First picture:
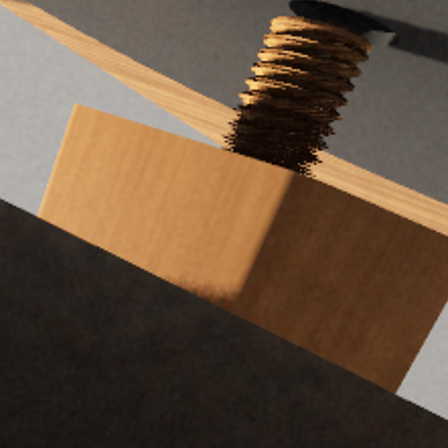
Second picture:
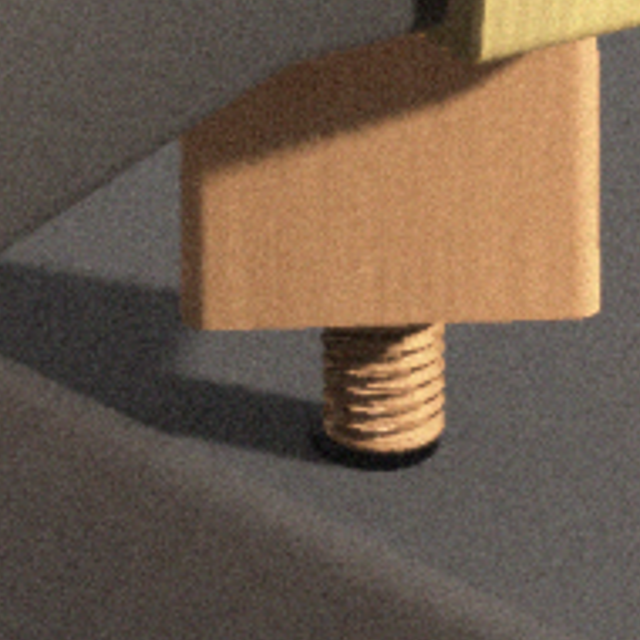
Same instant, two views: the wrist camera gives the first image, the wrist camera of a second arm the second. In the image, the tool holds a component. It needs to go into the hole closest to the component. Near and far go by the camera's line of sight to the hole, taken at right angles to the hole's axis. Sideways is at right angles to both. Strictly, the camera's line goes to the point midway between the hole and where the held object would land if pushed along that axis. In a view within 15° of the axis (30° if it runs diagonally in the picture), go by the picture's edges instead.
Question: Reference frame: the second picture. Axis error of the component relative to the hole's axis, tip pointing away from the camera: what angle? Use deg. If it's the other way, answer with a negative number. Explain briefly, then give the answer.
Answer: Tip at [383, 427]
20 mm back along its center line: [381, 192]
If it were straight, that would be at [395, 201]
The difference has a component of 9.2 px further from the camera
At about 5.54 px/mm, that's 9.2 / 5.54 = 1.7 mm
Its tail end leans asin(1.7 / 20) = 5° that way, so its tip points nearer to the camera
Answer: -5
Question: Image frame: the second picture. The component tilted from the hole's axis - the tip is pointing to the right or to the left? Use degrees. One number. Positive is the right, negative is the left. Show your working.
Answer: Tip at [383, 427]
20 mm back along its center line: [381, 192]
If it were straight, that would be at [395, 201]
The difference has a component of 14.8 px to the left
At about 13.09 px/mm, that's 14.8 / 13.09 = 1.1 mm
Its tail end leans asin(1.1 / 20) = 3° that way, so its tip points to the right
Answer: +3
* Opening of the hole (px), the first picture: [342, 22]
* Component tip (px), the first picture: [321, 31]
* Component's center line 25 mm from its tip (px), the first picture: [225, 253]
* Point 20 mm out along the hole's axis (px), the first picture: [246, 194]
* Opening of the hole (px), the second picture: [373, 437]
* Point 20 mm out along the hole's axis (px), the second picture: [384, 214]
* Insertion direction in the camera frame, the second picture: [-0.01, 0.83, 0.56]
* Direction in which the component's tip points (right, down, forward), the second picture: [0.04, 0.88, 0.48]
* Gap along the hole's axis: 1.7 mm
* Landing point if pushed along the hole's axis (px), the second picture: [382, 445]
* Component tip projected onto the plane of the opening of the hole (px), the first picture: [330, 16]
